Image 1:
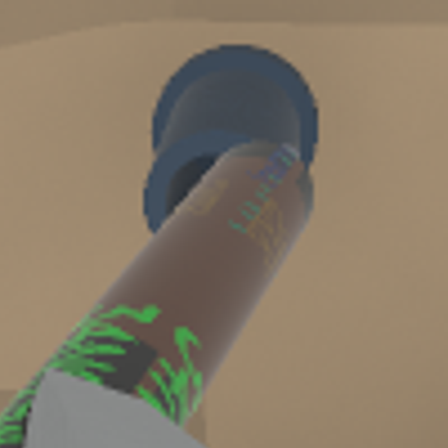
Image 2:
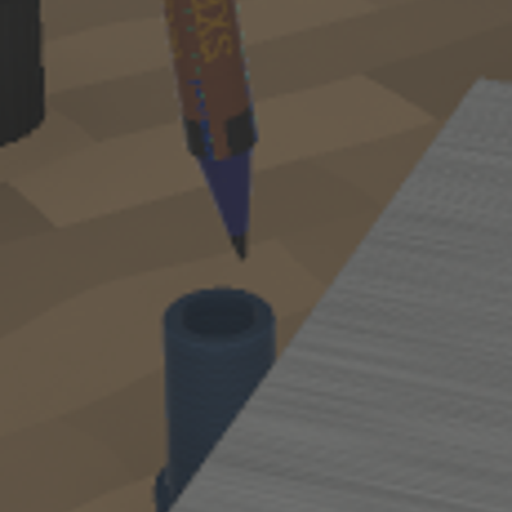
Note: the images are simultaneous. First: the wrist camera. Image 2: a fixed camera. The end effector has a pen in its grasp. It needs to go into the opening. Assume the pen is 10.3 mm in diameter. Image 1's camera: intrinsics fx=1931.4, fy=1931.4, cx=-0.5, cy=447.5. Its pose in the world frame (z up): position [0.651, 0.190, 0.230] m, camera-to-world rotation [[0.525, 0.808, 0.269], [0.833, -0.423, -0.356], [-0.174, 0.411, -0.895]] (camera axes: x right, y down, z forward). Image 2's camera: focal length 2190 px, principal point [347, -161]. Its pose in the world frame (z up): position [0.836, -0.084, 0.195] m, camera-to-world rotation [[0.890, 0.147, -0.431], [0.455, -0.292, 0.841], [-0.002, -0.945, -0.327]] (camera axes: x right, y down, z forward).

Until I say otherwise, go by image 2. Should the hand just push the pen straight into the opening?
No. Swing the pen's tail end 7 degrees right, pivoting on its leading end. Shift the pen 3.6 mm left and 9.9 mm to the near side. Then slide it straight in.
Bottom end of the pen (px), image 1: [292, 149]
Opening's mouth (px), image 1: [216, 204]
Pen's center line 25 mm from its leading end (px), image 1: [248, 211]
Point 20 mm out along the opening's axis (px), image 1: [201, 265]
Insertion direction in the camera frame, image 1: [0.17, -0.41, 0.89]
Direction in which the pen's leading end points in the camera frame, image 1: [0.30, -0.36, 0.88]
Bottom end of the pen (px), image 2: [242, 258]
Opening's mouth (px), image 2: [218, 315]
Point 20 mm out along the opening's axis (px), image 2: [215, 188]
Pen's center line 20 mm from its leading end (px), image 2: [221, 136]
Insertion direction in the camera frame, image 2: [0.00, 0.95, 0.33]
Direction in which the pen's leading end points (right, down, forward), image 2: [0.13, 0.93, 0.35]
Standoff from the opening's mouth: 3.2 mm
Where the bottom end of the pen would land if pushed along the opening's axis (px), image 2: [243, 278]
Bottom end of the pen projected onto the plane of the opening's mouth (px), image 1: [294, 141]
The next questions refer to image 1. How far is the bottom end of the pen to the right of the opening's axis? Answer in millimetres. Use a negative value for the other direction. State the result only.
+6.7
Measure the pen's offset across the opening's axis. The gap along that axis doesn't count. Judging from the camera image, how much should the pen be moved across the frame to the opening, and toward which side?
6.7 mm toward the left
